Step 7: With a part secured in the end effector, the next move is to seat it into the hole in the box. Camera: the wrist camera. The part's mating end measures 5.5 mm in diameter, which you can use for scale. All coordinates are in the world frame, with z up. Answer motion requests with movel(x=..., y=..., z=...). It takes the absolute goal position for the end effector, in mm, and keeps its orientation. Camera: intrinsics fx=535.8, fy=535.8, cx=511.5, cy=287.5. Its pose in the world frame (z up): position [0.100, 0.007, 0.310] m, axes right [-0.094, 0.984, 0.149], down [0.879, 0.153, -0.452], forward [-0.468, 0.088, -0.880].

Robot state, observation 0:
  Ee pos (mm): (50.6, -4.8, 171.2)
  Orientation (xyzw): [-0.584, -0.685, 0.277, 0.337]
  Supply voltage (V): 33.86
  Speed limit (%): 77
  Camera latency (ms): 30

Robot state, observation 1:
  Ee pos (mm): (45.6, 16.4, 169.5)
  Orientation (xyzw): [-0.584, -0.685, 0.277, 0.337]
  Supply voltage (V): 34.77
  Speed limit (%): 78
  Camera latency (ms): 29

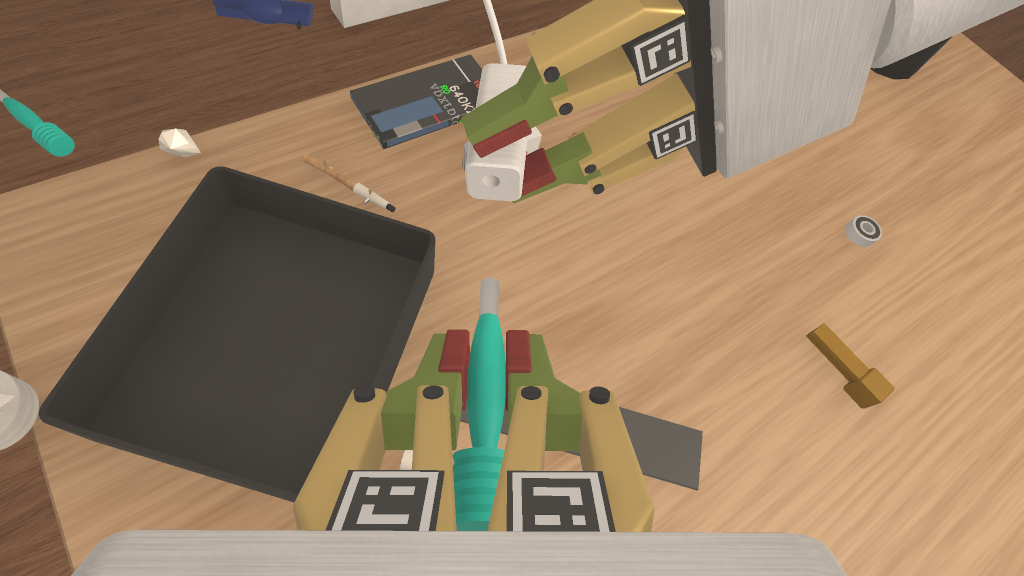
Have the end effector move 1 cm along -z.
movel(x=45.6, y=16.4, z=159.5)

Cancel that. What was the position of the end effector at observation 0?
(50.6, -4.8, 171.2)

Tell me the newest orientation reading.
[-0.584, -0.685, 0.277, 0.337]

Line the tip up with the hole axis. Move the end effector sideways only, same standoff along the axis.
movel(x=45.7, y=12.7, z=162.4)
